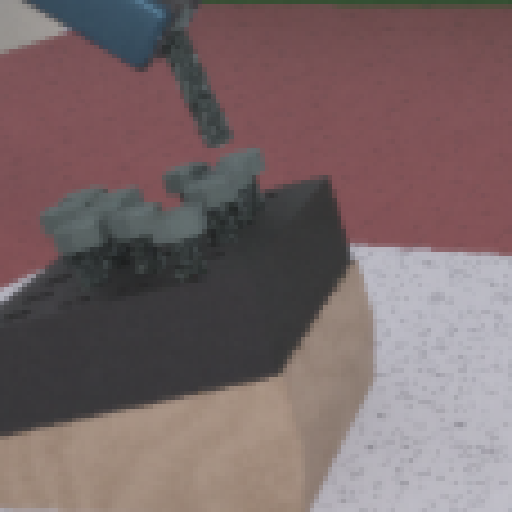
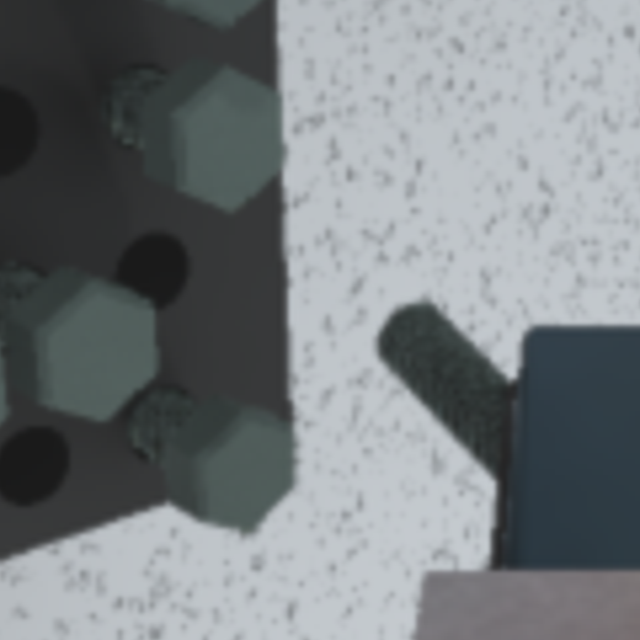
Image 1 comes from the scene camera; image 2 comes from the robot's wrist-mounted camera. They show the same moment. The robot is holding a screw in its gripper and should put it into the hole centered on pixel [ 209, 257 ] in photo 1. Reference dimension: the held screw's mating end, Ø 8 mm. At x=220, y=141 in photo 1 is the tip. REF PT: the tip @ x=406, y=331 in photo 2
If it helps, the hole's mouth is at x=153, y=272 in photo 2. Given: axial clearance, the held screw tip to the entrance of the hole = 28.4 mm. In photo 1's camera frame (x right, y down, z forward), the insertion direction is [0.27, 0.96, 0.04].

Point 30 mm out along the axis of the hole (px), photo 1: x=177, y=144
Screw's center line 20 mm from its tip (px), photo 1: x=189, y=74
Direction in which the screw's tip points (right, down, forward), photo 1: [0.38, 0.87, 0.31]
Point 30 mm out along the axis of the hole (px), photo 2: x=324, y=356
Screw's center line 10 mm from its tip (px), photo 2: x=463, y=390
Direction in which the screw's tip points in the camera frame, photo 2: [-0.60, -0.59, 0.53]
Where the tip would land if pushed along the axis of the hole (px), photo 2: x=243, y=257
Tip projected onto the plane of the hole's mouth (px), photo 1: x=249, y=248
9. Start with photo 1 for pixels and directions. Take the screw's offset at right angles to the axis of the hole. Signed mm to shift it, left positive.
10.6 mm
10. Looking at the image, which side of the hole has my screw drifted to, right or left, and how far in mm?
Right, 10.6 mm
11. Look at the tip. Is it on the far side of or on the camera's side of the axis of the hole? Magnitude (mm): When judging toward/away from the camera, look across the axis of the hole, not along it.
4.0 mm to the camera's side
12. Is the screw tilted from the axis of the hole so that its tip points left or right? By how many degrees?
9° right
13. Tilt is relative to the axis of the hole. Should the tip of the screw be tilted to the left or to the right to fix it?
The tip should be tilted to the left.
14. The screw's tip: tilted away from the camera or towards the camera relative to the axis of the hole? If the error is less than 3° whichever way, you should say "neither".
Away
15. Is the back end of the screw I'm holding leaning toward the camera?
Yes.
